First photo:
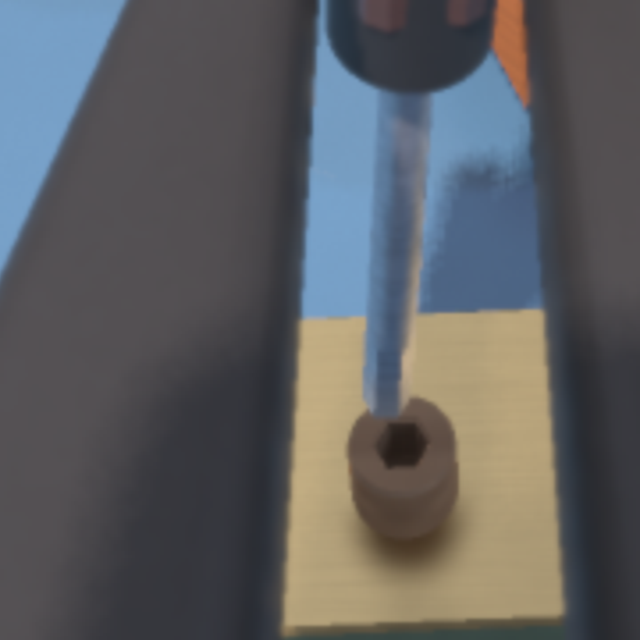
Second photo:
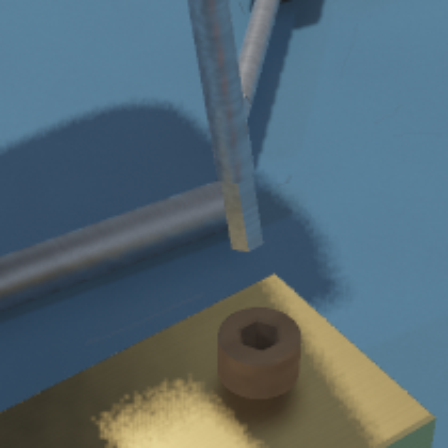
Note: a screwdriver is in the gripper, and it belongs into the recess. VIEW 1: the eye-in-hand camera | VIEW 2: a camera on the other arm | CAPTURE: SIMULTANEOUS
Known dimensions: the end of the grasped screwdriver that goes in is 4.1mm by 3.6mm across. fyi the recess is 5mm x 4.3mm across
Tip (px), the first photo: (386, 398)
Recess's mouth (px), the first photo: (401, 442)
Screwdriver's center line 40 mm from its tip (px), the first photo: (405, 94)
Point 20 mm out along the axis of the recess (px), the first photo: (387, 289)
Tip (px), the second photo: (246, 242)
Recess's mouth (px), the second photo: (259, 333)
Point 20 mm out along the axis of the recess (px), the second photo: (264, 201)
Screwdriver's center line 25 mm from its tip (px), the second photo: (216, 55)
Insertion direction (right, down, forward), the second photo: [-0.01, 0.68, 0.73]
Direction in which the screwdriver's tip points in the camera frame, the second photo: [0.13, 0.69, 0.71]
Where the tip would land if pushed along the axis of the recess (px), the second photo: (244, 313)
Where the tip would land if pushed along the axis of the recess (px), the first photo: (393, 483)

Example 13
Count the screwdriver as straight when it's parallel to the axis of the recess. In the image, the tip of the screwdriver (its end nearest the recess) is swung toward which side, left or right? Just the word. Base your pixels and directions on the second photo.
right

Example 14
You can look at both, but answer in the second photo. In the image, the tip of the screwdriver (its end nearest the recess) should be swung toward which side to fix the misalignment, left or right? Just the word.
left

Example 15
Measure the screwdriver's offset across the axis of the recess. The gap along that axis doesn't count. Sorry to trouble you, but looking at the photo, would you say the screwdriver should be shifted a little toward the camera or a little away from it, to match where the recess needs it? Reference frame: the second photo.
toward

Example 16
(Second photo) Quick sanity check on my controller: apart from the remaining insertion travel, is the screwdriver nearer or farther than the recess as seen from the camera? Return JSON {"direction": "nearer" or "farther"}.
{"direction": "farther"}

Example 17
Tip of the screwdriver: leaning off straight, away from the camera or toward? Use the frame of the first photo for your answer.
Away

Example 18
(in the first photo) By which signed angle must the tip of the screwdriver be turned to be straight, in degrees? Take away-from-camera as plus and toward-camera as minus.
-7°
